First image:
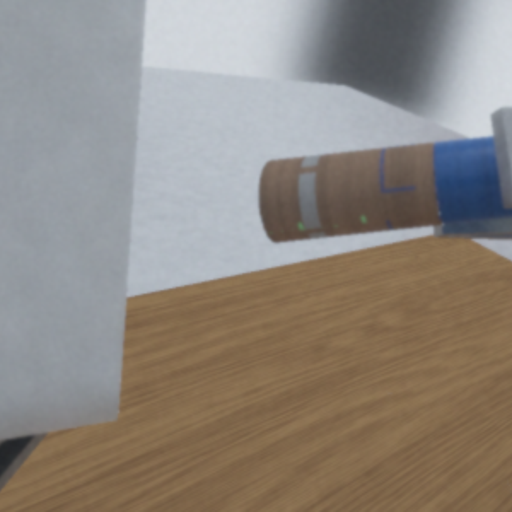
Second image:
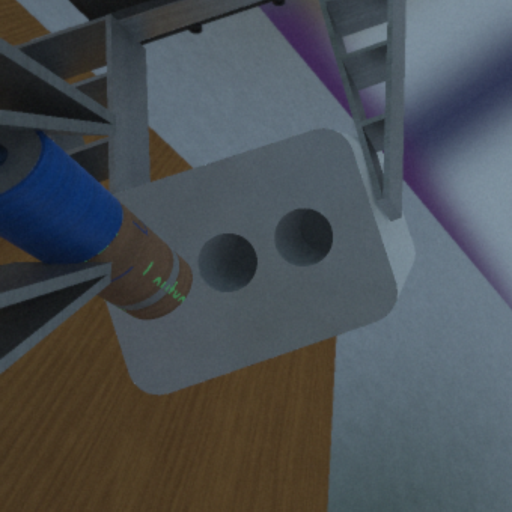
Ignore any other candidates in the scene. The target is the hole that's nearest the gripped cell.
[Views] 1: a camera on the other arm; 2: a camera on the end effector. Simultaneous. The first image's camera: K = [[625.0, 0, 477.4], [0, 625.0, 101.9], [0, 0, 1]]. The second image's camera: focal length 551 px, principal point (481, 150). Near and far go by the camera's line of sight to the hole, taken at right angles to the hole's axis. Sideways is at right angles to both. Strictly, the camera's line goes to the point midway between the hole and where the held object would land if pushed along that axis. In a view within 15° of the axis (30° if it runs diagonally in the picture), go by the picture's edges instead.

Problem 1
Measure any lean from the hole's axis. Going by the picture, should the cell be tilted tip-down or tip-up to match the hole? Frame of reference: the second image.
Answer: tip-up

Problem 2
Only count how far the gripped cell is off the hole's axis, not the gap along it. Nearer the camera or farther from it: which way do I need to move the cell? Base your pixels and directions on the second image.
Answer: Nearer the camera.
